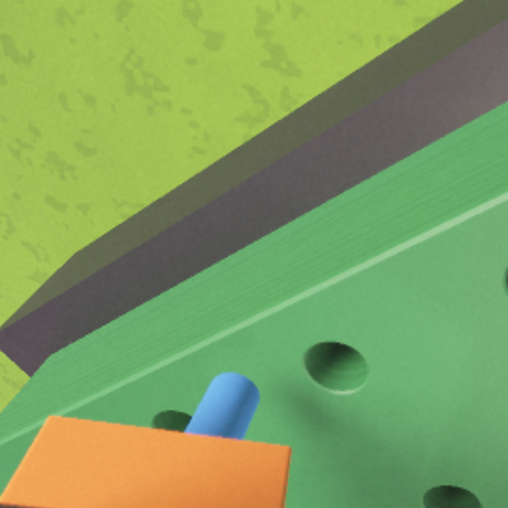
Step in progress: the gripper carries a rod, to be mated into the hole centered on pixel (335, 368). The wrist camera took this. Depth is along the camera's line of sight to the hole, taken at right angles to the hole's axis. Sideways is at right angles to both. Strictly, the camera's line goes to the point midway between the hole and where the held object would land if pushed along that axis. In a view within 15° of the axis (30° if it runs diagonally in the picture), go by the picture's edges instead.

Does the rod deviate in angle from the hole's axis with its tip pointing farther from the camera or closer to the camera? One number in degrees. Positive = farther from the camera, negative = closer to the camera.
6
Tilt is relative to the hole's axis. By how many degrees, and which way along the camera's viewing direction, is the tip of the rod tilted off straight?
6° away from the camera
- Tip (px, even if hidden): [236, 390]
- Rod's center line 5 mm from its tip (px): [221, 421]
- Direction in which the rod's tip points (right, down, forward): [0.13, -0.50, 0.86]
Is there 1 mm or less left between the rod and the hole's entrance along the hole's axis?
No
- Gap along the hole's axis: 6.4 mm
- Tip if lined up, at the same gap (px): [322, 407]
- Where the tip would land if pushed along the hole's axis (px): [254, 353]
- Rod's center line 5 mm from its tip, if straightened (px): [219, 423]
